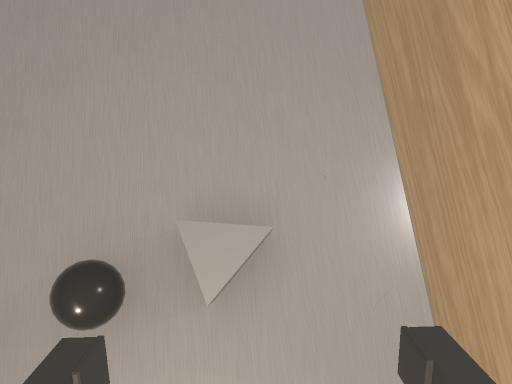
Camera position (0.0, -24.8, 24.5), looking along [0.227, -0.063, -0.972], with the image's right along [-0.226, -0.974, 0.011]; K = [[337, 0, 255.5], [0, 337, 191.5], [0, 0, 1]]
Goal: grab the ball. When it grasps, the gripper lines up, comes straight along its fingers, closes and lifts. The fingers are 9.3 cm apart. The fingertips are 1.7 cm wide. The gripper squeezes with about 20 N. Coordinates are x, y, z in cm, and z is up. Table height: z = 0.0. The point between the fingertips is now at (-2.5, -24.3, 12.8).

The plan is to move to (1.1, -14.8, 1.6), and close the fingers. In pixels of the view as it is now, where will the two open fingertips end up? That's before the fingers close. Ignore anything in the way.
(24, 293) and (169, 289)

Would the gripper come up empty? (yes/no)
no

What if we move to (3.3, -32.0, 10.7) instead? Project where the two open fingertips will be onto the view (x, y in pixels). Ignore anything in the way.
(288, 159) and (501, 154)
